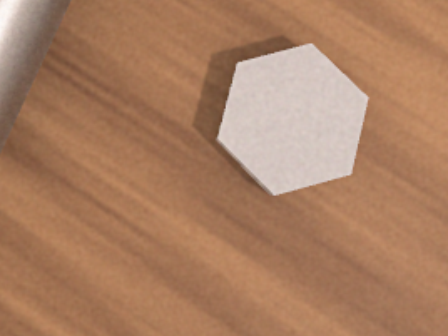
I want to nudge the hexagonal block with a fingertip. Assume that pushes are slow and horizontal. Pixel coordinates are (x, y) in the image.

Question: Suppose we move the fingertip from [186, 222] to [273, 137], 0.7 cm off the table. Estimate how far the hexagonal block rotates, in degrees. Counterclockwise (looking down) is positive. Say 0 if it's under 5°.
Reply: 0
